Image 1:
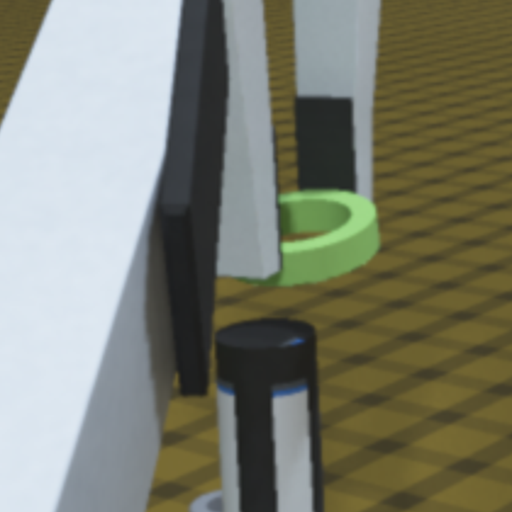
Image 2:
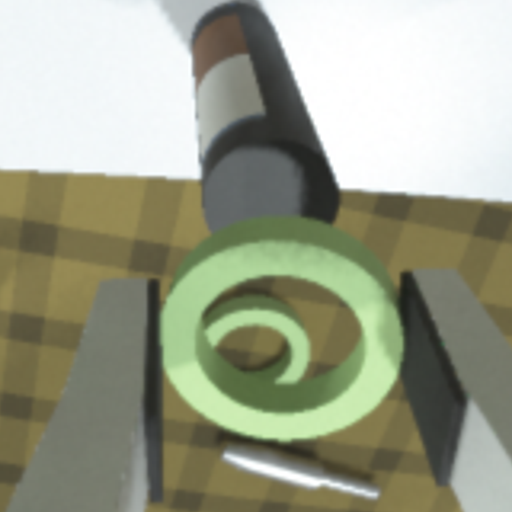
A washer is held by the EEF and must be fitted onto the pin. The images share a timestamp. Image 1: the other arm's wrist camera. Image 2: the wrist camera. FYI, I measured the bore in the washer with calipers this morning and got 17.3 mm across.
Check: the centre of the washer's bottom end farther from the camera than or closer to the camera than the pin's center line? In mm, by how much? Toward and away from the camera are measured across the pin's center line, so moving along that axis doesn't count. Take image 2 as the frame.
Farther, 7 mm
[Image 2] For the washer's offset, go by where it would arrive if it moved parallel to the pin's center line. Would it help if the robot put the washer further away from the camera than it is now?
No
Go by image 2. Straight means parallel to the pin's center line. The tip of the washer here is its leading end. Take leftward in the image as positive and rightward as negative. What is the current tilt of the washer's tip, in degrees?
-9°
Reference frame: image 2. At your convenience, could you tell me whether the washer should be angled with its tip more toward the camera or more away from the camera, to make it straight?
Toward
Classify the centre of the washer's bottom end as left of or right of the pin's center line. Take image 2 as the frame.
Left
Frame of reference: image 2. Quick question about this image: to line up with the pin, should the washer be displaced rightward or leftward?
It should be displaced rightward.
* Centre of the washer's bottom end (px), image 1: (300, 253)
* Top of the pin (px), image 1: (265, 332)
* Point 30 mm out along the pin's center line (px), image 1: (255, 142)
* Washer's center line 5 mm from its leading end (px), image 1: (296, 222)
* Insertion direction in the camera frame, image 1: [0.05, 1.00, 0.06]
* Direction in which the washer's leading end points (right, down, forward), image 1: [0.12, 0.97, 0.21]
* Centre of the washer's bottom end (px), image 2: (282, 317)
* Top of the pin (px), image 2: (271, 202)
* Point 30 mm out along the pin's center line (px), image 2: (307, 366)
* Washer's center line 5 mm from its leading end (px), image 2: (280, 346)
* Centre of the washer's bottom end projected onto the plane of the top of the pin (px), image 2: (270, 254)
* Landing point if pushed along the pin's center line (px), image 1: (304, 336)
